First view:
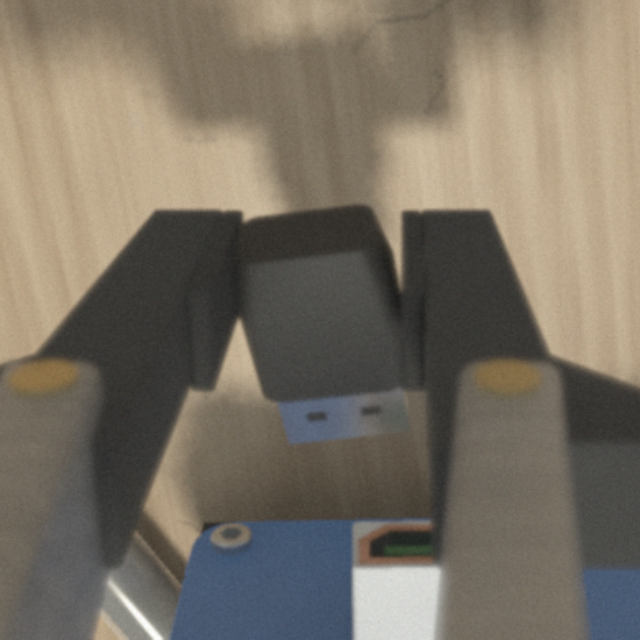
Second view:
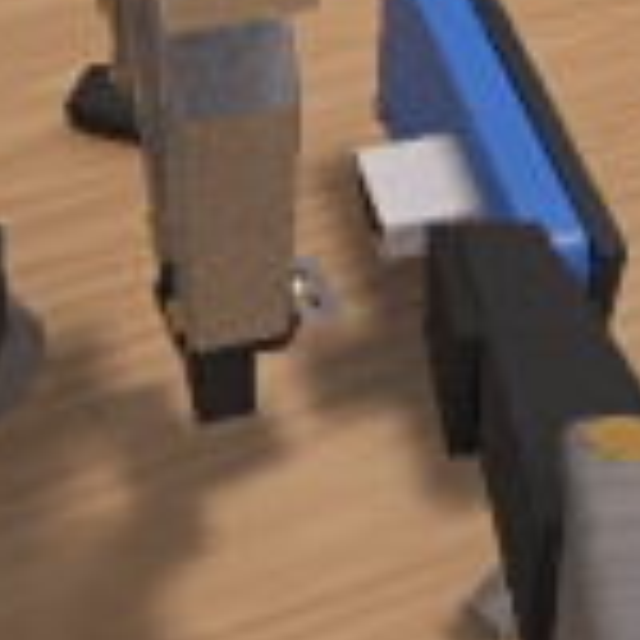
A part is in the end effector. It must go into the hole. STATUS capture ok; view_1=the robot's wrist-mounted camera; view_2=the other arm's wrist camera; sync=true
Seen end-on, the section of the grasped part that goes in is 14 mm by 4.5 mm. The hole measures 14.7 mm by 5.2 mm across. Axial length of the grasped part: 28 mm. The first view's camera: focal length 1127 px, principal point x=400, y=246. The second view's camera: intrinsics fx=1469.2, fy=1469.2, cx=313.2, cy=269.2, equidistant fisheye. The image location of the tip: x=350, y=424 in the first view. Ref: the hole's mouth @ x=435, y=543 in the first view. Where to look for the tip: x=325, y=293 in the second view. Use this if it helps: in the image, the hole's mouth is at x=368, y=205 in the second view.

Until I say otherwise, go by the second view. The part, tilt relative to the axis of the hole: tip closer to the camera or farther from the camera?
farther

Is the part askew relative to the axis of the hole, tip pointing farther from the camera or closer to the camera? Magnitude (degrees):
19.5 deg farther

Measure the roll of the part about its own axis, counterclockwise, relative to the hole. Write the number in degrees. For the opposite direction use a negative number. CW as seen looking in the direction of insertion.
-1.8

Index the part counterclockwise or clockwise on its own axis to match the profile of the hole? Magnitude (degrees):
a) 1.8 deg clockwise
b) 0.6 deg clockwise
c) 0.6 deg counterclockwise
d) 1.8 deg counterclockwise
d

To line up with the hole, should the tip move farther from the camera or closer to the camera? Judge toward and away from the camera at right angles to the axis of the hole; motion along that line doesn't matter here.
closer

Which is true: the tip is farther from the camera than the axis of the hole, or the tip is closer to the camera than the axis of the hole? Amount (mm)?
1.4 mm farther

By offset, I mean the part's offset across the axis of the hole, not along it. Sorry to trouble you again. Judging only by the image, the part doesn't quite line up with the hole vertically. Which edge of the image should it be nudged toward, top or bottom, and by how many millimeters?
Top, 13.2 mm

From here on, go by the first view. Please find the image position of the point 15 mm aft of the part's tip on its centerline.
x=328, y=329

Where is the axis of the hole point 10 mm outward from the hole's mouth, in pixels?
x=436, y=464

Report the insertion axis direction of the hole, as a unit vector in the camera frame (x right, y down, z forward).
[0.00, 0.94, 0.34]

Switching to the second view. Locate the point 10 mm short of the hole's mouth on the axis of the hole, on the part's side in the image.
x=311, y=216

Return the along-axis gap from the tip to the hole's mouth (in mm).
9.9

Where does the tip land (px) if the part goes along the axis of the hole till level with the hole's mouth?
x=381, y=282

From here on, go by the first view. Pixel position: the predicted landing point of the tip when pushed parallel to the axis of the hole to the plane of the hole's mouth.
x=351, y=498

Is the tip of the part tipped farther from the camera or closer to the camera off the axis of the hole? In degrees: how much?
18.6 deg farther

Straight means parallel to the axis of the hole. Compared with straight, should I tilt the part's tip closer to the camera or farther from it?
Closer to the camera.
